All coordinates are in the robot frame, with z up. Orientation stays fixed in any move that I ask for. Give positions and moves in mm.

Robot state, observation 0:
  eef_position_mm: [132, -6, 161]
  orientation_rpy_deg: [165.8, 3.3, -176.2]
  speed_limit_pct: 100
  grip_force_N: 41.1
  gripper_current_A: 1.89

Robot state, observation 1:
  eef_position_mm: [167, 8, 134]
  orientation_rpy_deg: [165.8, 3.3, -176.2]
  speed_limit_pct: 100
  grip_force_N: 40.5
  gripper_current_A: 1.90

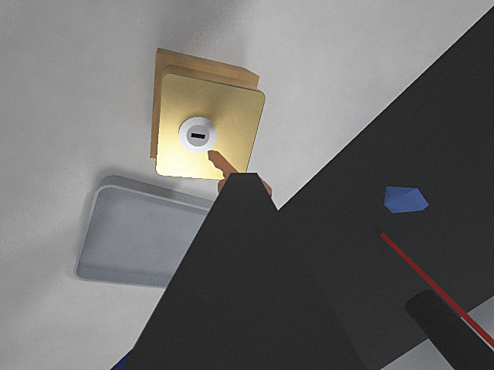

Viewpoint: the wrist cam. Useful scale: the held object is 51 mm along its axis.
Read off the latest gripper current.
1.90 A
